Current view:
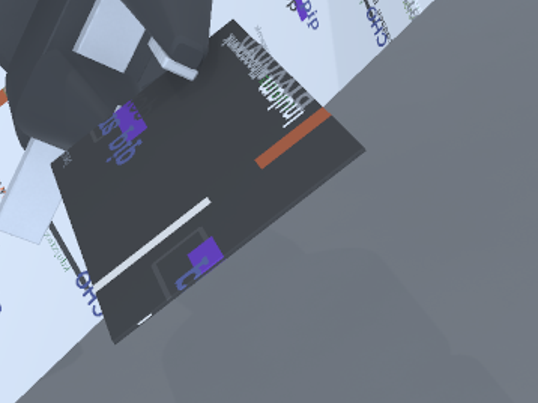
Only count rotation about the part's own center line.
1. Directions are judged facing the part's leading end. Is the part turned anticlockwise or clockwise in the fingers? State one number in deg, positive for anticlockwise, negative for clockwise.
-26.7
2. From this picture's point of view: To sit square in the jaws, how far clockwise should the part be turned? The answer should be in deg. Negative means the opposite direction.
-26.7
